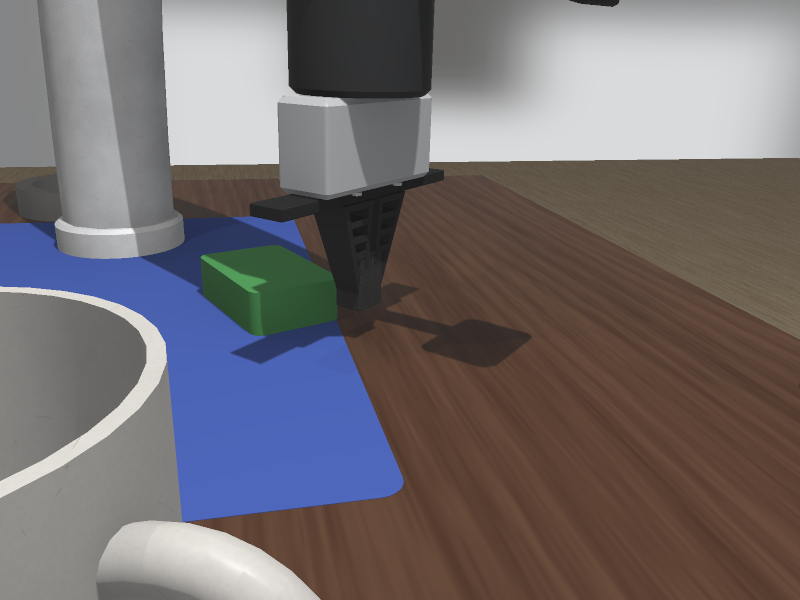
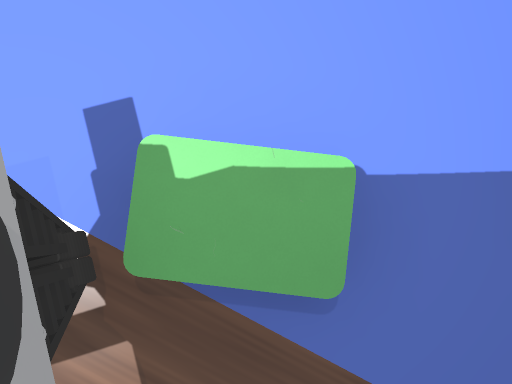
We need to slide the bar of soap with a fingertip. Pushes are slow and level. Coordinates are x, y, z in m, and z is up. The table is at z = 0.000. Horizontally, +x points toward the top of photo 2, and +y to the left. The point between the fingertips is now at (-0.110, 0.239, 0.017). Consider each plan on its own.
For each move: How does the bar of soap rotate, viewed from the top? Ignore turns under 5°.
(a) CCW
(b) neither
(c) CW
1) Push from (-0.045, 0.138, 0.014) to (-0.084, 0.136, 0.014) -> c
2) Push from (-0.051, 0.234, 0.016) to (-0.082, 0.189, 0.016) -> b
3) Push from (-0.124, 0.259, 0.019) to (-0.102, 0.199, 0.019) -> b
